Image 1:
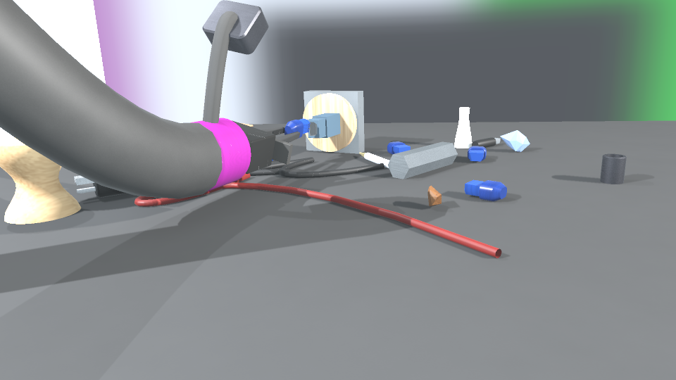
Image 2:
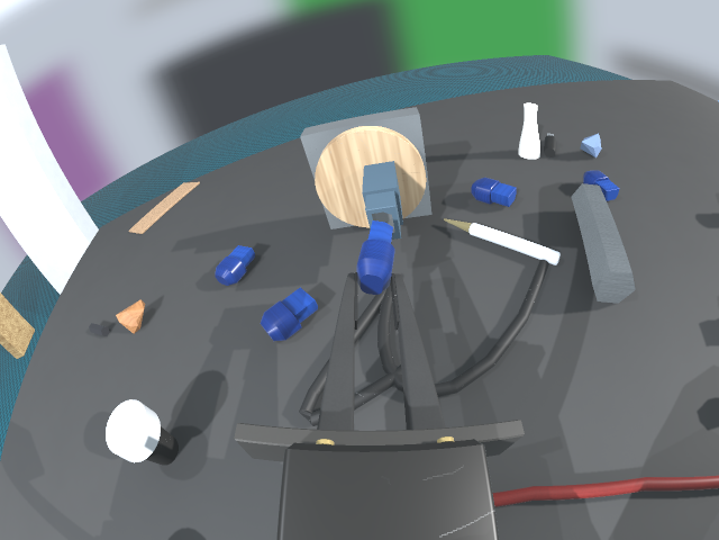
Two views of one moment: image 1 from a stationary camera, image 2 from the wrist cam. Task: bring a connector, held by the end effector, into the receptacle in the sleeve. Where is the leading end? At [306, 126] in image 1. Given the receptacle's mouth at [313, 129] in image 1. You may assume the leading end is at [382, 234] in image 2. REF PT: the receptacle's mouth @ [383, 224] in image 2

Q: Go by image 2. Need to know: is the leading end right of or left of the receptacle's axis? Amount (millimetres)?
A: left, 1.2 mm

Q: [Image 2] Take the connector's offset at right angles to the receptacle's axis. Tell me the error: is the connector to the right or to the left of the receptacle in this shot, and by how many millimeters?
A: To the left, 1.2 millimeters

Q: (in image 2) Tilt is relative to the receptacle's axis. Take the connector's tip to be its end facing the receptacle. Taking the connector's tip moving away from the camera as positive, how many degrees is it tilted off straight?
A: -5°

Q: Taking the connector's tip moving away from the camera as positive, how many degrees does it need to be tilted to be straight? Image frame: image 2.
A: 5°

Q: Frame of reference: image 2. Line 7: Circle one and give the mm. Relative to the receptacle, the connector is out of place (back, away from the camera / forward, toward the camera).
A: Forward, toward the camera, 5.8 mm

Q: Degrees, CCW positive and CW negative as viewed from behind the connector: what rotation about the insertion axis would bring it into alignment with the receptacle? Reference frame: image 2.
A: 14°

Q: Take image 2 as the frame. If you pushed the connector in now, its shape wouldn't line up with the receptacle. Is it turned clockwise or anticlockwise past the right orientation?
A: It's turned clockwise past it.

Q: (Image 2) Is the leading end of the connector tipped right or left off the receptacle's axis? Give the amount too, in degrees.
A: right, 8 deg

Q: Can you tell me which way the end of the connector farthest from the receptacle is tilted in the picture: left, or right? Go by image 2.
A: Left

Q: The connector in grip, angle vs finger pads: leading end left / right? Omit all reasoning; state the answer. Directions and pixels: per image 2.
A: right
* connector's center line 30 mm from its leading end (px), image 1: [290, 131]
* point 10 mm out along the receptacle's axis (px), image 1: [309, 130]
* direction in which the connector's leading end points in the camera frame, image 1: [0.59, -0.29, 0.75]
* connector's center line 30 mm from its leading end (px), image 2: [373, 278]
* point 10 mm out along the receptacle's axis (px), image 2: [384, 235]
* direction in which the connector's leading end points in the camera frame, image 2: [0.18, -0.74, 0.65]
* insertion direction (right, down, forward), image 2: [0.04, -0.69, 0.72]
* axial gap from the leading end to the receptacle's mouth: 16.0 mm
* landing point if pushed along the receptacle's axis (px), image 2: [381, 216]
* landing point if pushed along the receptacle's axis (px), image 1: [312, 124]

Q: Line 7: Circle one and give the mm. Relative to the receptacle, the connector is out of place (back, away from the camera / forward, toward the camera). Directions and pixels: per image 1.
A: Forward, toward the camera, 1.3 mm

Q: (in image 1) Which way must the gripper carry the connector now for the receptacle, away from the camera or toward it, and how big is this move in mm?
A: Away from the camera, 1.3 mm.
